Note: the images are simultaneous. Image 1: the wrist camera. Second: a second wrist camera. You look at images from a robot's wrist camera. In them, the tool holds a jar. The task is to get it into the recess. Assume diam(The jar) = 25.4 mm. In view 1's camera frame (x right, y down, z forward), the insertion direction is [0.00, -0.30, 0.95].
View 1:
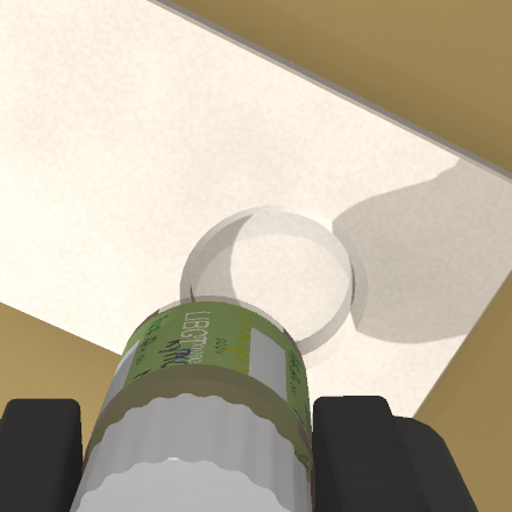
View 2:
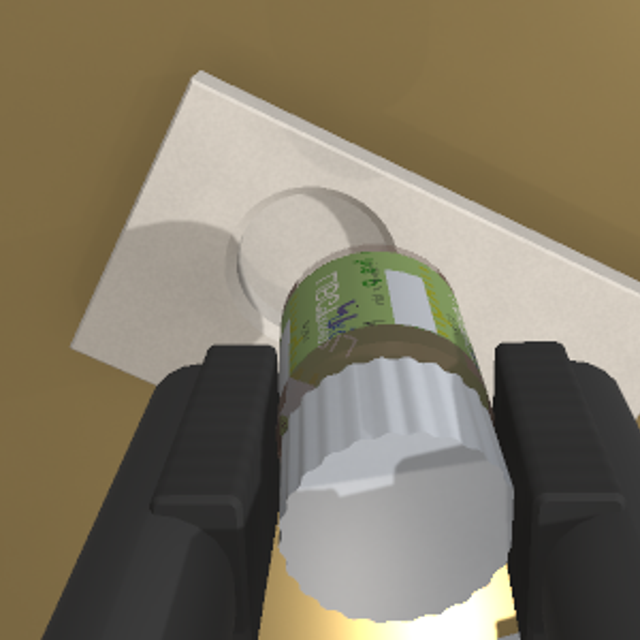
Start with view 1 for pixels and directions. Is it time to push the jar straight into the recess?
Not yet. Swing the jar's rear end 5° right and 5° away from the camera, pivoting on its leading end. Shift the jar 10.3 mm right and 0.9 mm towards the camera. Then slide it straight in.
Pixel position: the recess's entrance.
(273, 293)
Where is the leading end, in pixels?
(213, 377)
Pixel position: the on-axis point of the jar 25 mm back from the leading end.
(197, 484)
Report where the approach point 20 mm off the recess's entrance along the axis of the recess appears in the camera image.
(286, 358)
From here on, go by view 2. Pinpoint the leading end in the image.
(369, 316)
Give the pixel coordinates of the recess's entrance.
(311, 269)
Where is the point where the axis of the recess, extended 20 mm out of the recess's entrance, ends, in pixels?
(300, 326)
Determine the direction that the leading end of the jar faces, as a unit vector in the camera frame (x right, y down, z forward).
[-0.08, -0.32, 0.94]
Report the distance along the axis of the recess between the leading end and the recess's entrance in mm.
21.2 mm
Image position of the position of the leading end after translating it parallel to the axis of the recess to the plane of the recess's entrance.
(371, 257)
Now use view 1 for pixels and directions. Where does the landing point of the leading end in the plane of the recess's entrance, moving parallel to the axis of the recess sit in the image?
(209, 306)
